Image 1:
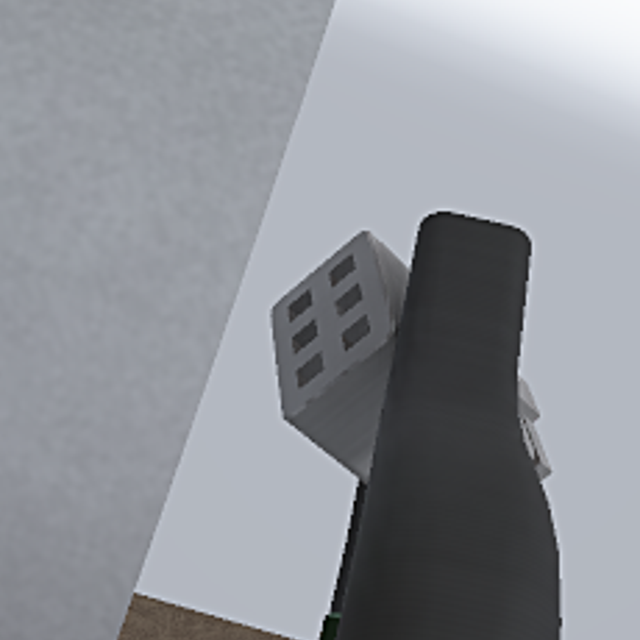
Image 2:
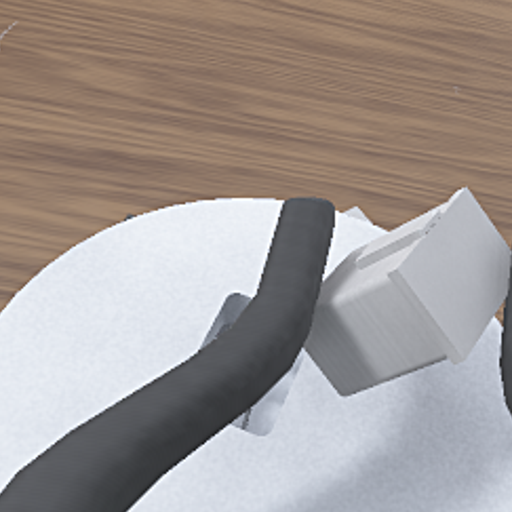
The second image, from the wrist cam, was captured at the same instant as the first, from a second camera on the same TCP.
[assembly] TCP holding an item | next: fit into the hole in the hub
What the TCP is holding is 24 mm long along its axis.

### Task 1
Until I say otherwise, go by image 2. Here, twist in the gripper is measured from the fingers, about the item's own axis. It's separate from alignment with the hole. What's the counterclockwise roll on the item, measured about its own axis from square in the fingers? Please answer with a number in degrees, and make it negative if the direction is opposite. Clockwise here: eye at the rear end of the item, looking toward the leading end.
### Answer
-26
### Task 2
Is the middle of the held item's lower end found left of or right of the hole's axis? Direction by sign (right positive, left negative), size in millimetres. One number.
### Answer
12.5
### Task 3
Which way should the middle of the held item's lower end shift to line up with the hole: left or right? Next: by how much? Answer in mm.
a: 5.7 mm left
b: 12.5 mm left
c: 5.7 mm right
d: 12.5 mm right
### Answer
b
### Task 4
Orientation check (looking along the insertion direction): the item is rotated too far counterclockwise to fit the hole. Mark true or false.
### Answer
False
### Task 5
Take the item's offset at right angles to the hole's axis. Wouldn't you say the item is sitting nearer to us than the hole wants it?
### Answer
No
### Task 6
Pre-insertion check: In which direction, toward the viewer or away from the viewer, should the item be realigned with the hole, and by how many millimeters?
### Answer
Toward the viewer, 5.6 mm
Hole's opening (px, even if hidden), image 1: (243,236)
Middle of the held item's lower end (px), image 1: (326,318)
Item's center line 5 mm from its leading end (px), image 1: (359,347)
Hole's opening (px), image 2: (248,361)
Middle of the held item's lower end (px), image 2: (348,321)
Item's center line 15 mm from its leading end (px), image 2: (418,290)
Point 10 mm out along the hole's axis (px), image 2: (257,328)
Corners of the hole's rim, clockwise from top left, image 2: (230,289), (318,325), (267,439), (171,401)
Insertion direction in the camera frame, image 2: [-0.26, 0.59, 0.76]
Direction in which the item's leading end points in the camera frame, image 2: [-0.70, 0.36, 0.62]
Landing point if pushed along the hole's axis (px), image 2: (334,355)
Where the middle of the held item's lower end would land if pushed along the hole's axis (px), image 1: (224,283)
